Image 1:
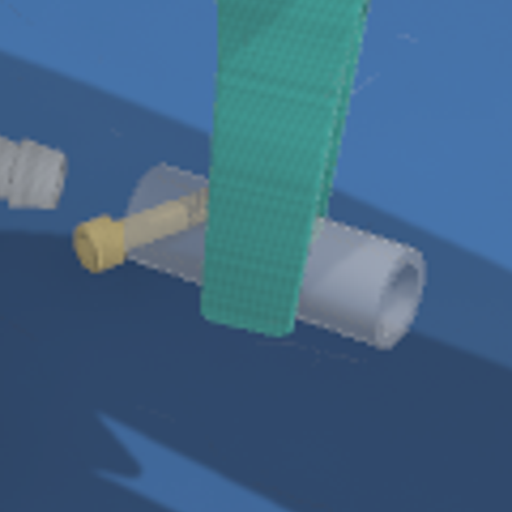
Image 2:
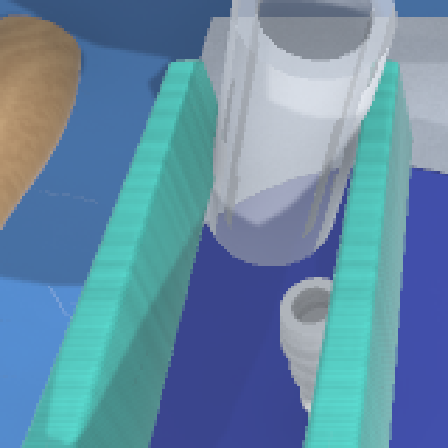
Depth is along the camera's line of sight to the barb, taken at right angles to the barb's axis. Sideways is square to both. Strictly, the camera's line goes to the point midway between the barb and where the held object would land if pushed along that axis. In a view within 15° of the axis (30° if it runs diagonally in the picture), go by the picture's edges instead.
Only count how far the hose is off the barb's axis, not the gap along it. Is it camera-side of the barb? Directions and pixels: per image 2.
No.

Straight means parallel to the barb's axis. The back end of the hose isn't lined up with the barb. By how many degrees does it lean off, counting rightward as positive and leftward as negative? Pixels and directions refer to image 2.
+12.8°

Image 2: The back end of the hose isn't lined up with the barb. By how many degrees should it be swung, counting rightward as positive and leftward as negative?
-12.8°

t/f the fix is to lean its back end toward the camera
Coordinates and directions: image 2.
false

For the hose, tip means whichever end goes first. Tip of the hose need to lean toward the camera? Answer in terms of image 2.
Yes

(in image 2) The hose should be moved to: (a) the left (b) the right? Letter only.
b

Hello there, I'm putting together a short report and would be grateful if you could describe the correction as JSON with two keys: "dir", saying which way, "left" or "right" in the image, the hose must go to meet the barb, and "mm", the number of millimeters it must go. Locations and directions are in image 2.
{"dir": "right", "mm": 1.2}

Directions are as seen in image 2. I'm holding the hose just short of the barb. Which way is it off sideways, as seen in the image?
Left.
